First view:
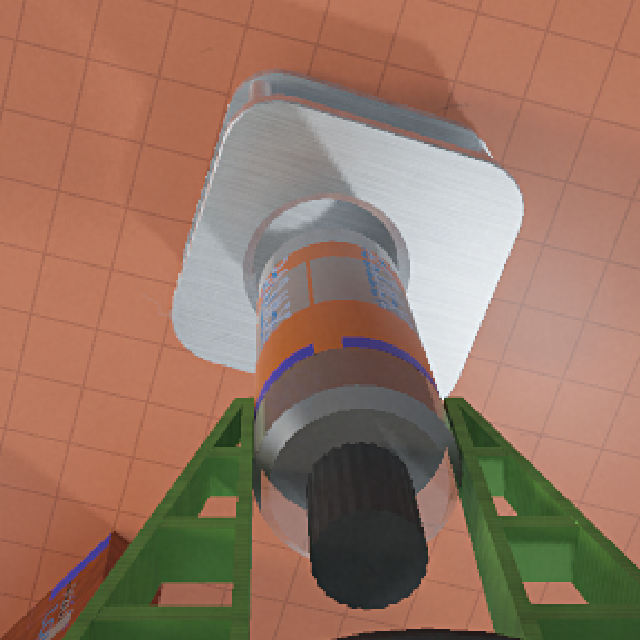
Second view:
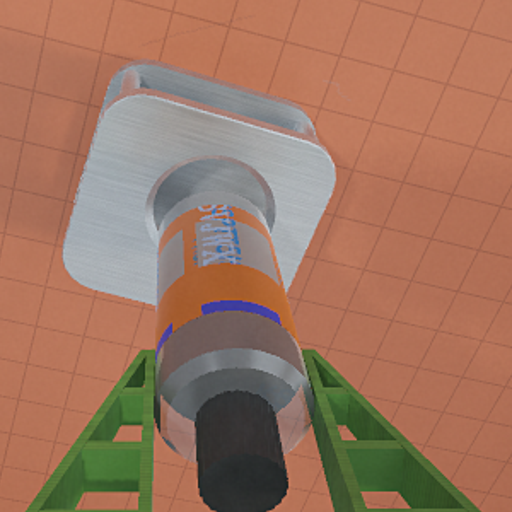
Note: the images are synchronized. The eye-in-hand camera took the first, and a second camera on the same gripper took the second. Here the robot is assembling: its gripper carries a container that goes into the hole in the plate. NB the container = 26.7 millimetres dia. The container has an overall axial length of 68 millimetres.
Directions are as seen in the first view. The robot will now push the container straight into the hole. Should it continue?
Yes. It's lined up and straight, so push it straight in.
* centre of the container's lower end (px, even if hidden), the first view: (329, 290)
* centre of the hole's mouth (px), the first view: (326, 272)
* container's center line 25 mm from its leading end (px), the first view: (339, 359)
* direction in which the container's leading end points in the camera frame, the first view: [0.00, -0.23, 0.97]
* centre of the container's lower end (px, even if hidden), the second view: (213, 235)
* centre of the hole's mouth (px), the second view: (210, 214)
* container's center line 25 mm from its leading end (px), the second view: (220, 300)
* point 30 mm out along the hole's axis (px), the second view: (218, 285)
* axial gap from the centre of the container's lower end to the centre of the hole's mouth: 9.3 mm
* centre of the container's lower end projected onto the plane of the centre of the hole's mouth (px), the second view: (210, 216)
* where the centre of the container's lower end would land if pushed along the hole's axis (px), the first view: (326, 269)
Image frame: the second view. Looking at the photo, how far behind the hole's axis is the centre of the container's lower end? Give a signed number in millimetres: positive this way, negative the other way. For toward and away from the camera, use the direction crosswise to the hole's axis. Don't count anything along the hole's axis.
0.5
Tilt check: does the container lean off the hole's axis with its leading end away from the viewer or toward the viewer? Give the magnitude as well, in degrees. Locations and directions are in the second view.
toward, 1°
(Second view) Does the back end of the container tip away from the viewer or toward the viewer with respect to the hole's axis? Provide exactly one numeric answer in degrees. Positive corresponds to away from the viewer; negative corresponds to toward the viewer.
1
